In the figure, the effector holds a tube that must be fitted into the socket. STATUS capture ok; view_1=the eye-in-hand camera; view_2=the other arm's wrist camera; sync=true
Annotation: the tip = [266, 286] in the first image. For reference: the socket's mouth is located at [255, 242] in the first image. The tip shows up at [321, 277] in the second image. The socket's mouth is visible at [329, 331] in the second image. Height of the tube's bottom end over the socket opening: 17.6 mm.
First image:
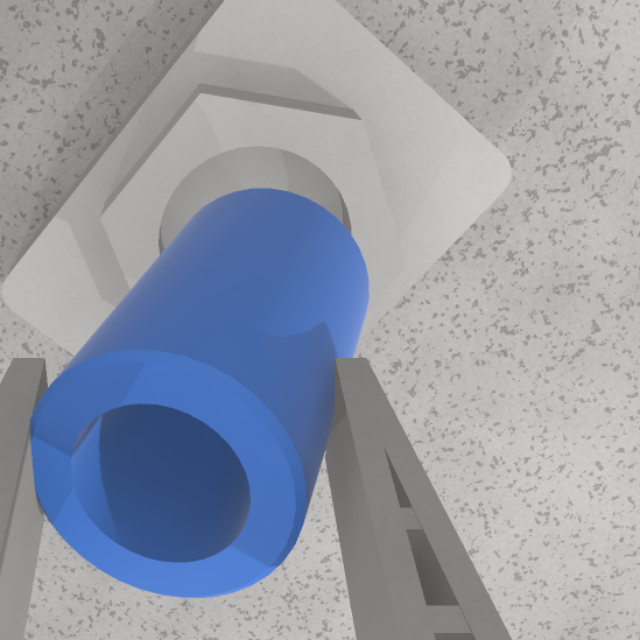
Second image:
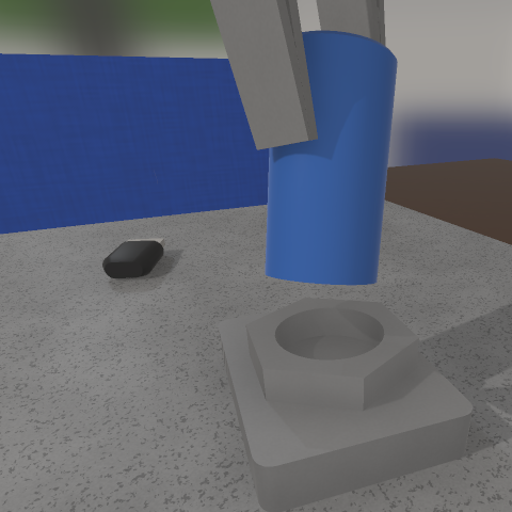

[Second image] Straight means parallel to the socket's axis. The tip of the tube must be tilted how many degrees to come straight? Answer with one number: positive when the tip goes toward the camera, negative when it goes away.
-15°
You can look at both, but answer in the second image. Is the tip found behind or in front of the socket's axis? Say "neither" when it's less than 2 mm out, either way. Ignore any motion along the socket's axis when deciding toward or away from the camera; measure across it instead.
neither
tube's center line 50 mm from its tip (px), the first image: [177, 451]
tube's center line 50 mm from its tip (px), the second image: [333, 87]
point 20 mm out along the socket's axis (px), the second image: [328, 269]
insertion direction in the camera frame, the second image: [0.01, 0.88, 0.48]
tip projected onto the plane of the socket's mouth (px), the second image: [323, 330]
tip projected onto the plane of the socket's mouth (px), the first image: [259, 253]
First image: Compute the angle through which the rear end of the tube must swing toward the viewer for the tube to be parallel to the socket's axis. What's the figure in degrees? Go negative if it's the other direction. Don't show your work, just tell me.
0
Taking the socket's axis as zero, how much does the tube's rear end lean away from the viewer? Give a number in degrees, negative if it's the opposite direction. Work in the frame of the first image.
0
